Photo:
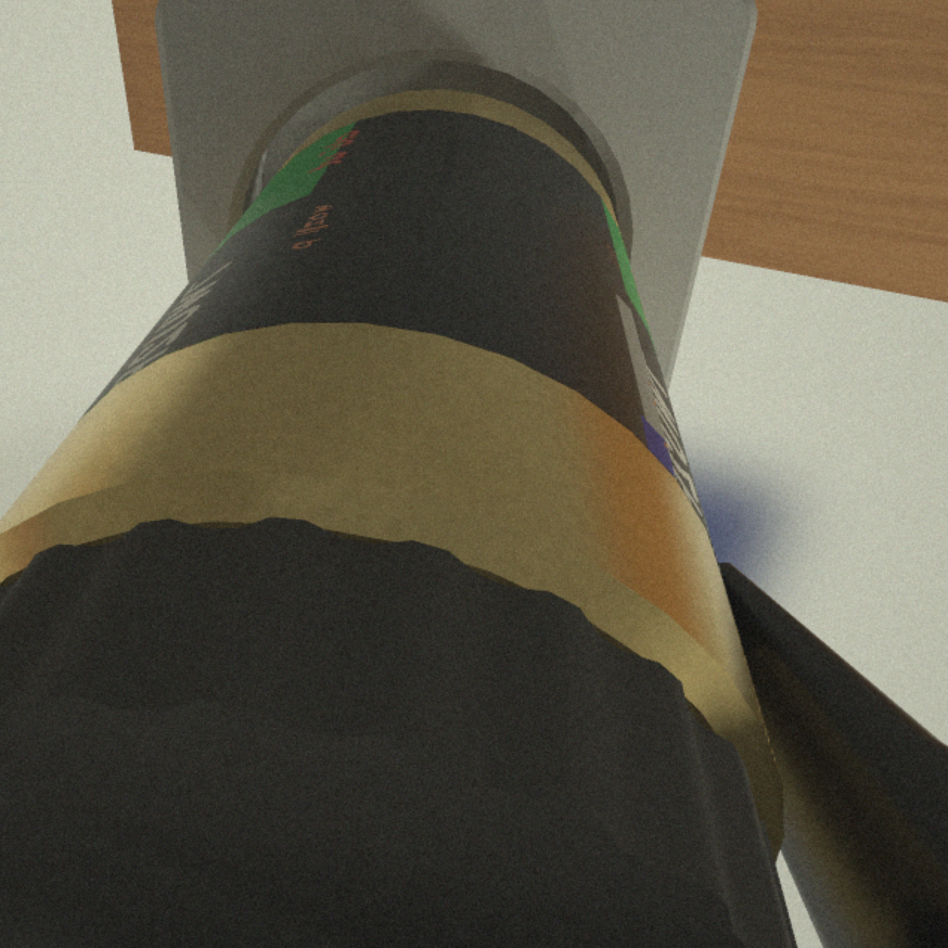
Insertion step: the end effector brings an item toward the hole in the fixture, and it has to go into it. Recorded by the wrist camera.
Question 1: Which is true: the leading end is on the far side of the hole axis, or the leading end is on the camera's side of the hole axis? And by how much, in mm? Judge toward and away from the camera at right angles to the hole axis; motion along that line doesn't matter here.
Far side, 1.0 mm

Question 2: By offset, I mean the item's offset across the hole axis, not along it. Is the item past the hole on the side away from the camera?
Yes

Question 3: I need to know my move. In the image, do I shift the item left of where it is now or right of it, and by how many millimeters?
Left of it, 1.2 mm

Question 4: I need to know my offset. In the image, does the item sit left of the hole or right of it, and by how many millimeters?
Right of it, 1.2 mm

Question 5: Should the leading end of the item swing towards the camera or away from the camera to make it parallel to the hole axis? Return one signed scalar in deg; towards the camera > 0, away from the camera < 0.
2

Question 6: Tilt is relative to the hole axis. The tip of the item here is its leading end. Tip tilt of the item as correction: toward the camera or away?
As correction, the tip should be tilted 2° toward the camera.

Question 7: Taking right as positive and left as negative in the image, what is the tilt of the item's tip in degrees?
6°
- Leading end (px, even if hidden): (433, 273)
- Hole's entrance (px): (425, 260)
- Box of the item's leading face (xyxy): [269, 100, 608, 414]
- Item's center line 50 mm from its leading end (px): (400, 433)
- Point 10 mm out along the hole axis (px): (426, 285)
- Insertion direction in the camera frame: [0.06, -0.54, 0.84]
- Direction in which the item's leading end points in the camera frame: [0.17, -0.51, 0.84]
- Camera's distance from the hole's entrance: 15.1 cm
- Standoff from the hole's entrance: 3.4 mm
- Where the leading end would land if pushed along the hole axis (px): (432, 265)
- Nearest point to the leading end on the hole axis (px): (426, 268)
